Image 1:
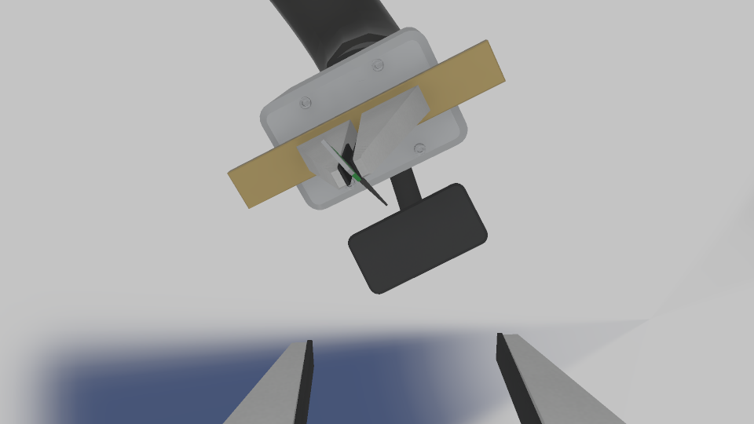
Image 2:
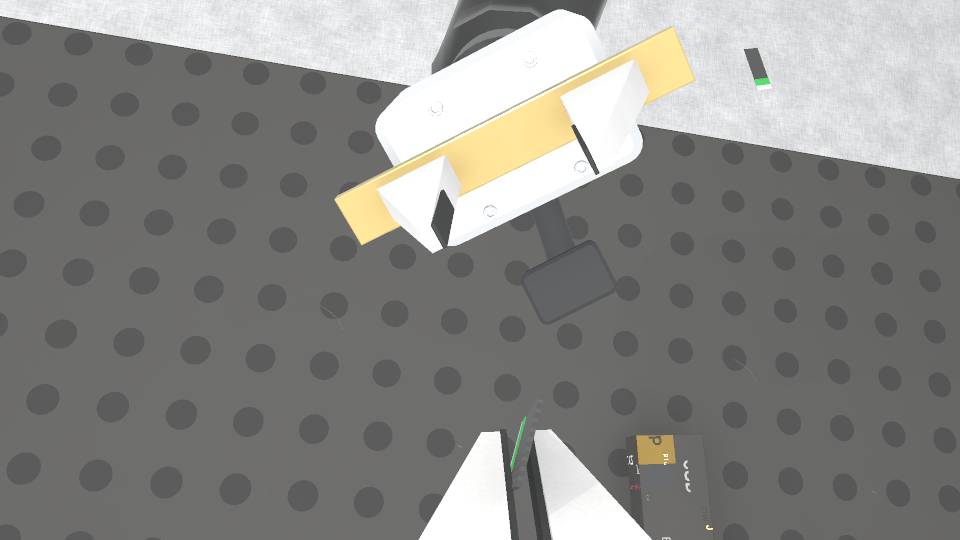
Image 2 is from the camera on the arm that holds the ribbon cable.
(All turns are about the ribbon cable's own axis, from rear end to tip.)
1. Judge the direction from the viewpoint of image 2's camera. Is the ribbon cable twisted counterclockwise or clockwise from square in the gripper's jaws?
Clockwise
